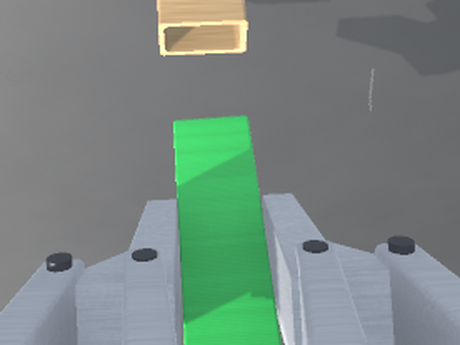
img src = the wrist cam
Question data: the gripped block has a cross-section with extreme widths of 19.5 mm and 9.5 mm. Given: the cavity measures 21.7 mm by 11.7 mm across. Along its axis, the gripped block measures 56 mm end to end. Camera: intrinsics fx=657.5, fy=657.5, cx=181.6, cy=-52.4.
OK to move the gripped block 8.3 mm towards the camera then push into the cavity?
Yes. It's already straight, so go ahead.
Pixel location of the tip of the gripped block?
[210, 125]
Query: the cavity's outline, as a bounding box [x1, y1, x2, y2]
[163, 23, 242, 52]
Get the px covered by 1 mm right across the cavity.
3.6
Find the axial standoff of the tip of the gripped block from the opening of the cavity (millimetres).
22.5 mm
